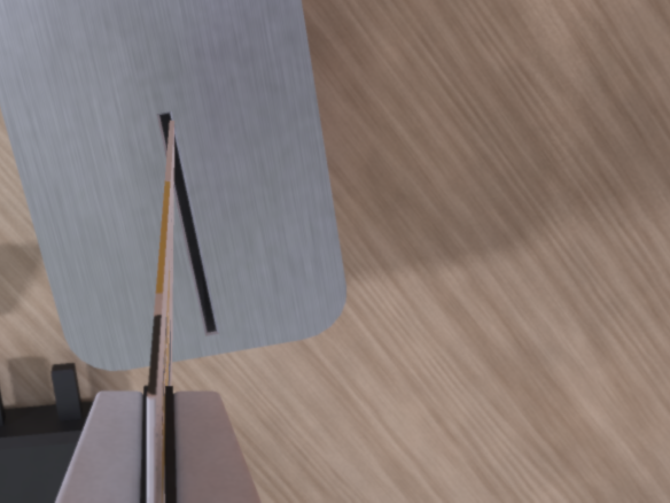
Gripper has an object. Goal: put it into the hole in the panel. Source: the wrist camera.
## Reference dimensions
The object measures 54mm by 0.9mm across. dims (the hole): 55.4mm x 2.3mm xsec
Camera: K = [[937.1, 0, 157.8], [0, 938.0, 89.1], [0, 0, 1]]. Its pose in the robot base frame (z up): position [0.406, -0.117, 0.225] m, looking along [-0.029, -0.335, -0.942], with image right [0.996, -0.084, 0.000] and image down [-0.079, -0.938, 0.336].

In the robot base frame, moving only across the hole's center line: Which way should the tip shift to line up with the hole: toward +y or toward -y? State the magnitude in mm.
8.5 mm -y
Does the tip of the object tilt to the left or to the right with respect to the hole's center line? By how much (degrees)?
2 deg right
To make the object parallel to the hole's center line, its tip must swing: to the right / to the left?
Left
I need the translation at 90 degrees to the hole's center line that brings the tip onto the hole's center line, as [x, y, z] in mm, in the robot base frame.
[3.8, -8.5, 0.0]
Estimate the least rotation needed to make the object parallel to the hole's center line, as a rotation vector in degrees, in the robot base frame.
[3, 2, 0]
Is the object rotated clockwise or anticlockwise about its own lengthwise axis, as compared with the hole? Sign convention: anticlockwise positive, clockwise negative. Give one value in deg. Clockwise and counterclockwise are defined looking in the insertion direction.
-12
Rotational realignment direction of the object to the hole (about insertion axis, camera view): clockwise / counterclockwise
counterclockwise
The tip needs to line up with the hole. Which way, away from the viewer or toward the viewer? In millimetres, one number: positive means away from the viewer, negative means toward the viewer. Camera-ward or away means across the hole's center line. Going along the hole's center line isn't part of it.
8.4
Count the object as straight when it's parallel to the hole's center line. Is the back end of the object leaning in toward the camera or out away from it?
toward
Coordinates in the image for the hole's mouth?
(189, 228)
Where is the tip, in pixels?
(170, 252)
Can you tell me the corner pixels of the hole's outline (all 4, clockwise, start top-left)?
(159, 116), (170, 114), (216, 332), (207, 333)
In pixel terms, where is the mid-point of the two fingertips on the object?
(158, 418)
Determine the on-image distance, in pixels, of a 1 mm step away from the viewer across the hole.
4.0
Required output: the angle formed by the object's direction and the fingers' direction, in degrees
5
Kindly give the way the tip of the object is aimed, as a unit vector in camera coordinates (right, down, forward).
[0.04, -0.29, 0.96]
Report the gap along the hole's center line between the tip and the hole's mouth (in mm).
24.8
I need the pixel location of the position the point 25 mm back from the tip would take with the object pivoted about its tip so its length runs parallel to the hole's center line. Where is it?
(172, 325)
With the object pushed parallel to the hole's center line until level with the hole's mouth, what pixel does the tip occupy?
(169, 195)
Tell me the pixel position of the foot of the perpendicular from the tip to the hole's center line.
(193, 288)
